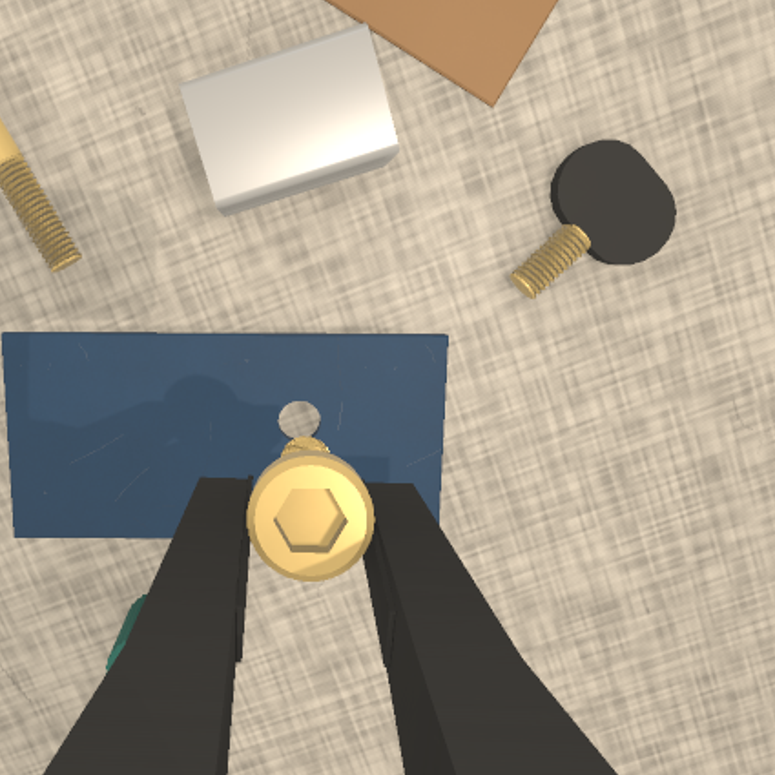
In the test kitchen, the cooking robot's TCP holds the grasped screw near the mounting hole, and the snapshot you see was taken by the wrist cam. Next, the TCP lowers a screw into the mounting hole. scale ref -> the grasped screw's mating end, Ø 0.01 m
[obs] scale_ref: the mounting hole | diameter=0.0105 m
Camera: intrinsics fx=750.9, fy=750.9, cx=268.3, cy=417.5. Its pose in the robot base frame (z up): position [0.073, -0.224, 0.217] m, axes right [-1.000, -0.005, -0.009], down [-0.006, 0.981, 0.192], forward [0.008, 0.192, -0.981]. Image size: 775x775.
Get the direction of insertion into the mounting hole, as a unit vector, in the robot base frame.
[0.00, 0.00, -1.00]

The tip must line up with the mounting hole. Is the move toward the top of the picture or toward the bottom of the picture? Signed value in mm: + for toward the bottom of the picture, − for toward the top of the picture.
0

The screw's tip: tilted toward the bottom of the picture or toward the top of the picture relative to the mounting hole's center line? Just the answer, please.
Down

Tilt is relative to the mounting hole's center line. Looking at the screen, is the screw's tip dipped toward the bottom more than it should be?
Yes

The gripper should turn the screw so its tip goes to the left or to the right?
So the tip goes to the left.

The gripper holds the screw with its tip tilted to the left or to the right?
The tip is tilted to the right.

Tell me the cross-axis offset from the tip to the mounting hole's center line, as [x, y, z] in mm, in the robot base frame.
[0.0, -0.2, 0.0]

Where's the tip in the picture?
(305, 460)

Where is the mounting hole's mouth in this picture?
(299, 421)

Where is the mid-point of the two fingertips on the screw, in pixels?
(305, 498)

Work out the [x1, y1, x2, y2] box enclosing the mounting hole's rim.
[278, 401, 320, 442]

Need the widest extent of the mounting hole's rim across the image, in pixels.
42 px

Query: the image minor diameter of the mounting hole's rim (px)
41 px

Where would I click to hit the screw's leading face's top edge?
(305, 436)

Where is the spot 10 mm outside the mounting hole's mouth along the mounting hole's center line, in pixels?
(300, 430)

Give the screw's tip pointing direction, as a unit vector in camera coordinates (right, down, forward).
[0.04, -0.07, 1.00]

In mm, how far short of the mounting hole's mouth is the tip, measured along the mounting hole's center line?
Hard to tell from nearly end-on: probably 31 to 51 mm. A look from the side would help.

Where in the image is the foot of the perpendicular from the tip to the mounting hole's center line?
(305, 459)

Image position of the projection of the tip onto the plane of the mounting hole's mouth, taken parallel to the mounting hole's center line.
(299, 422)

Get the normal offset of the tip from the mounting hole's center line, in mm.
0 mm
